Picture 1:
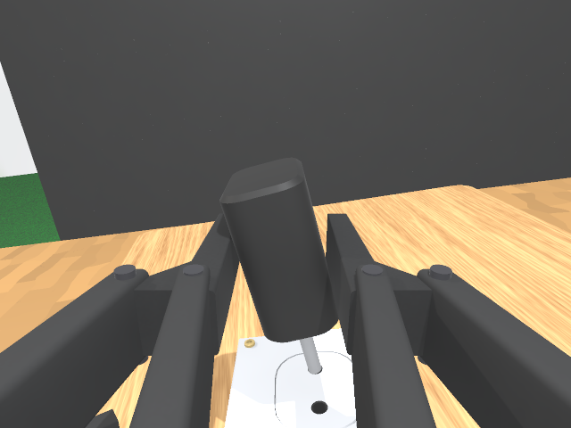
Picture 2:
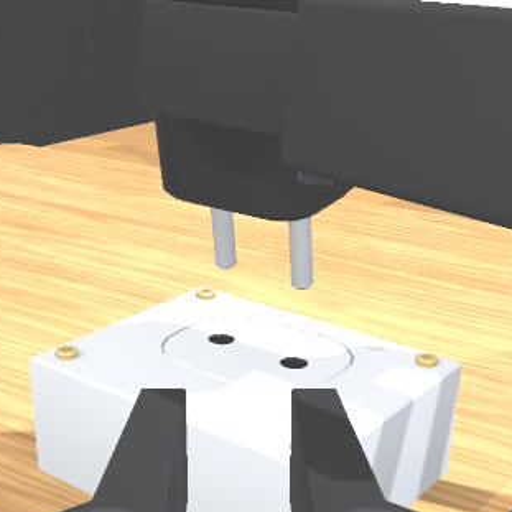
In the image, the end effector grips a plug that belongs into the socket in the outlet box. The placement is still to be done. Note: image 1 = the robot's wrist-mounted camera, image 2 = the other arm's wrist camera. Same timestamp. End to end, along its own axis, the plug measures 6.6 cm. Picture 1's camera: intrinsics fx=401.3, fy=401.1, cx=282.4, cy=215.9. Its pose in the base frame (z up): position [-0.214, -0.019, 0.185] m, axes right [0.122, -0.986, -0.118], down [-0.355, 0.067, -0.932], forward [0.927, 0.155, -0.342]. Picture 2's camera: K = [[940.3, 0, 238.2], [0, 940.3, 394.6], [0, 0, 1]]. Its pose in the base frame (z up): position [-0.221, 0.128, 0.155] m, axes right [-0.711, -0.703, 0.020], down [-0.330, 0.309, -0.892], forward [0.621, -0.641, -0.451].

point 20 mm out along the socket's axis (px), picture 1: (312, 342)
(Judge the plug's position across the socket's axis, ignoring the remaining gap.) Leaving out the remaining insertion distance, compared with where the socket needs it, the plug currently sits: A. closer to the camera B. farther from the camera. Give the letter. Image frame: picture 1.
A
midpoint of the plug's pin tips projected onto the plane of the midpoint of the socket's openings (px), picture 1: (317, 388)
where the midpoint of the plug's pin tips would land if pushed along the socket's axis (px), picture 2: (260, 351)
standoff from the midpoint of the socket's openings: 16.9 mm
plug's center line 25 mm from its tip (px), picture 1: (295, 290)
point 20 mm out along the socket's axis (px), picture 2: (259, 259)
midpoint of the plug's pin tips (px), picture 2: (263, 275)
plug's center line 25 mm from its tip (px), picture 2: (255, 154)
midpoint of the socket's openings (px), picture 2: (256, 350)
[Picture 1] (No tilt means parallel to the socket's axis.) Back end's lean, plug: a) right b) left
b
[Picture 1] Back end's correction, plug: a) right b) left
a
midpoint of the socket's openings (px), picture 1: (317, 386)
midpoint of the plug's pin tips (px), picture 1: (313, 351)
